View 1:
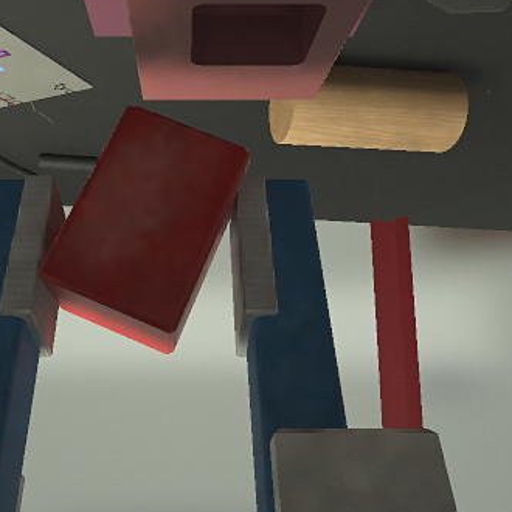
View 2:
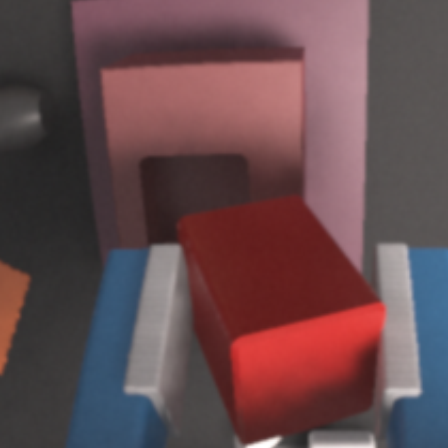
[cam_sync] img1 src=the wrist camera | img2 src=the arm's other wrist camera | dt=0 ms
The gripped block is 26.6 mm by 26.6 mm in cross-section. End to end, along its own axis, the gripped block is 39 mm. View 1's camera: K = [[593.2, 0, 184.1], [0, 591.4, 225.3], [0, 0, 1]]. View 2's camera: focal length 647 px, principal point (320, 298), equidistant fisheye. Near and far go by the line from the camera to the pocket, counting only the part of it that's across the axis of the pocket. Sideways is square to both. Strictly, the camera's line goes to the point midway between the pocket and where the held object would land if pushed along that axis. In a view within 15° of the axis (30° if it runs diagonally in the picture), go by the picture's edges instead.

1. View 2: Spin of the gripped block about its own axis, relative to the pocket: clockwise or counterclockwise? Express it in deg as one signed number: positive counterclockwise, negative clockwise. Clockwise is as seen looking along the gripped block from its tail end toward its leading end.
0.0
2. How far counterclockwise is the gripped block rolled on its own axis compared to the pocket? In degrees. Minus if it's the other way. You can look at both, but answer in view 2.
0.0
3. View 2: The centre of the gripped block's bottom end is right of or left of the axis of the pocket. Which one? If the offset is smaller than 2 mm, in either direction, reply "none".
Right
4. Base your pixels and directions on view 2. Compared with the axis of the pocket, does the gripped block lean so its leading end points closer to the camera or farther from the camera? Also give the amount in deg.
0.9 degrees closer
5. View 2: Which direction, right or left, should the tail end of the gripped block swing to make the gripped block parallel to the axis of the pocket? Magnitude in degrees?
25.3 degrees left
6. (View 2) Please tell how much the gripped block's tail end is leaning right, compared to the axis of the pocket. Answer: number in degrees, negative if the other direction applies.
25.3
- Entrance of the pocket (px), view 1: (253, 37)
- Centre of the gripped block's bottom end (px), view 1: (187, 155)
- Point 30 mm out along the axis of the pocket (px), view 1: (256, 166)
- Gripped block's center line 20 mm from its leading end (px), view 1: (148, 235)
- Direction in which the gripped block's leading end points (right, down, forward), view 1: [0.39, -0.86, 0.34]
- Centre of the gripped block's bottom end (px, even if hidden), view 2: (242, 257)
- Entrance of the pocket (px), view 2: (196, 207)
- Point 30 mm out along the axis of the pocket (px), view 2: (171, 258)
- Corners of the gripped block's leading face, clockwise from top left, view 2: (180, 218), (298, 195), (296, 290), (190, 314)
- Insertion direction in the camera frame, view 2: [0.00, -0.48, 0.88]
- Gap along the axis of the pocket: 27.9 mm
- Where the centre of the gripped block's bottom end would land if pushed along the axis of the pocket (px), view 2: (254, 209)
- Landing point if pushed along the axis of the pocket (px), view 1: (187, 35)
